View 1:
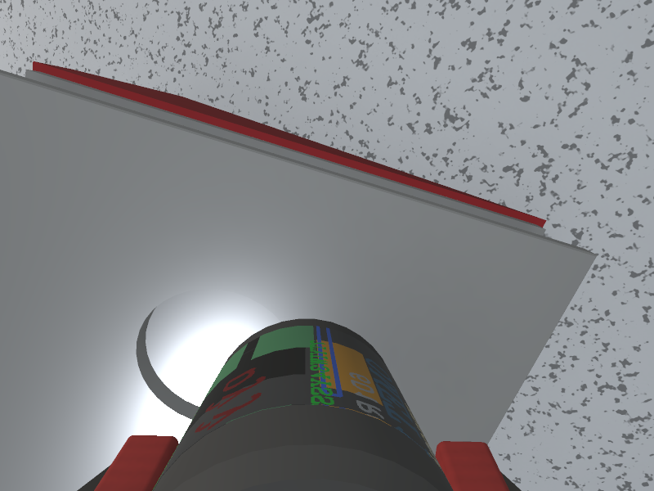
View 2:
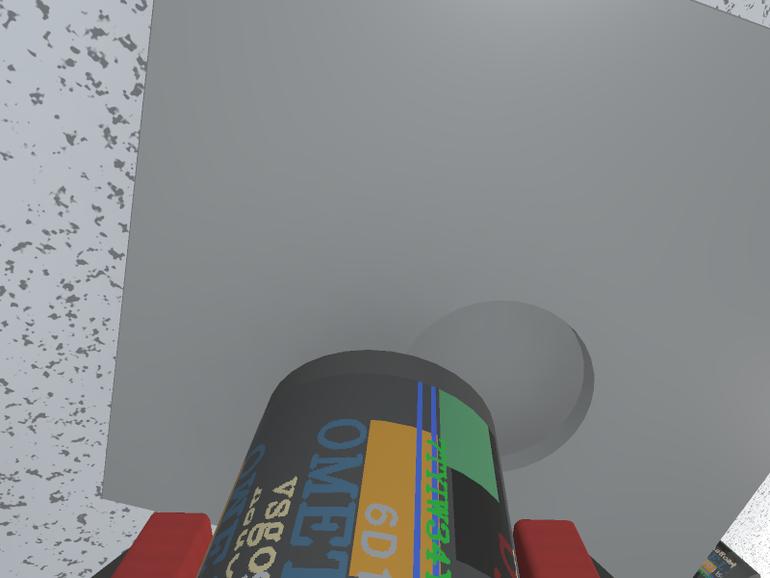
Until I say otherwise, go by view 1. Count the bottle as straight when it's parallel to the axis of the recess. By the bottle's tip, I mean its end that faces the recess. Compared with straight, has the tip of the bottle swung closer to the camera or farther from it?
farther

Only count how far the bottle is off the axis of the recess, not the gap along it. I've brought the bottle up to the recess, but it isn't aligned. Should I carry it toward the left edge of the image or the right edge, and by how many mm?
The left edge, 23.5 mm

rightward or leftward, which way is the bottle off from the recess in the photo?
rightward

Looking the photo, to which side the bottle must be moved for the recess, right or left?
Left
